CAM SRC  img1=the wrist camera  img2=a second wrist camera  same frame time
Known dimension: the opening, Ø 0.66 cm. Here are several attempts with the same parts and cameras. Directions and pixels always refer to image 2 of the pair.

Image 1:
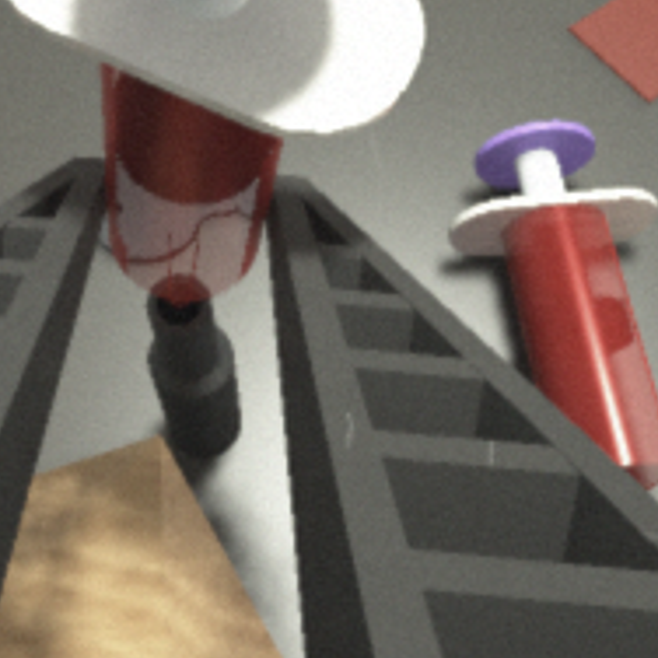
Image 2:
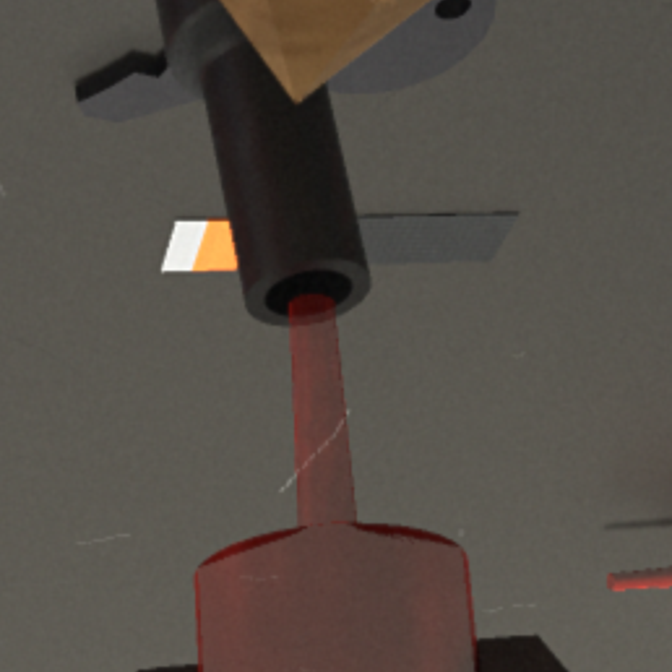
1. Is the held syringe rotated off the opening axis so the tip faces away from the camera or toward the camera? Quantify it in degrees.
0°
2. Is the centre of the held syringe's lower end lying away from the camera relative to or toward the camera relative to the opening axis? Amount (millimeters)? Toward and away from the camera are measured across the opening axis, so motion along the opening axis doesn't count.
1.2 mm away
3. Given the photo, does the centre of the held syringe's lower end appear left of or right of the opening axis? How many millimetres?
0.1 mm right
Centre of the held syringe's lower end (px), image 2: (311, 305)
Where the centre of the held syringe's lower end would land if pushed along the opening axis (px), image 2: (310, 301)
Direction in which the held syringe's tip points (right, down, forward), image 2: [-0.07, -0.94, 0.32]

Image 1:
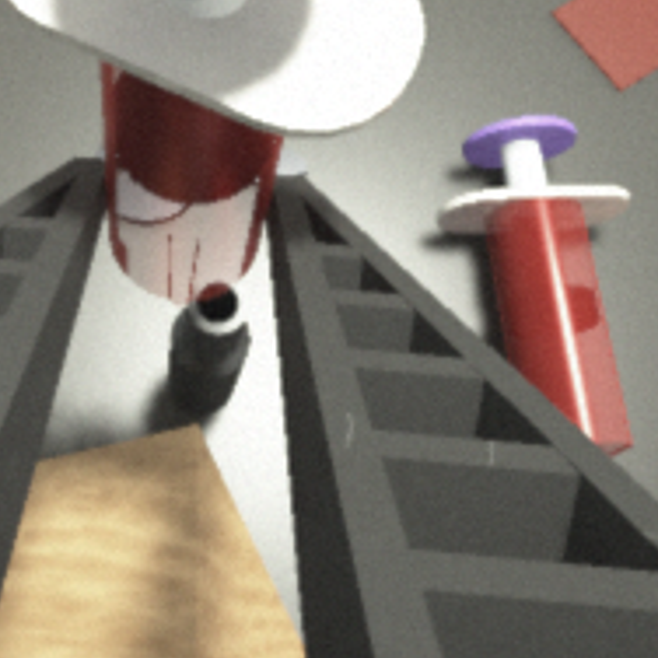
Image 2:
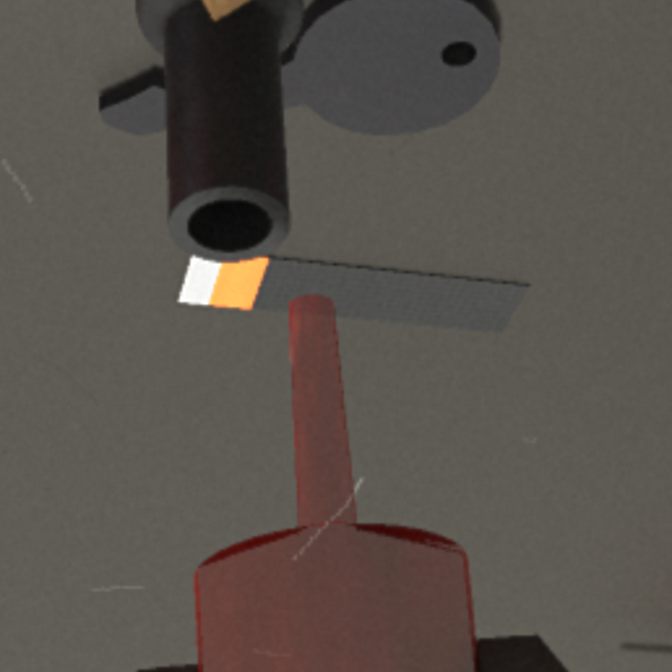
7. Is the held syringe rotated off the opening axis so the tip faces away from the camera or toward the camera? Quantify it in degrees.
7° toward
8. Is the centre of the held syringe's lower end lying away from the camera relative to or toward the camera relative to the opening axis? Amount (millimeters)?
2.7 mm toward
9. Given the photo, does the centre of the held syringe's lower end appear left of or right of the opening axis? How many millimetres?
5.8 mm right
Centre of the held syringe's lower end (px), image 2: (311, 305)
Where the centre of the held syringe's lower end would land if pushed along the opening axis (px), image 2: (304, 200)
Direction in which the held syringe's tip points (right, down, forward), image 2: [-0.07, -0.94, 0.32]
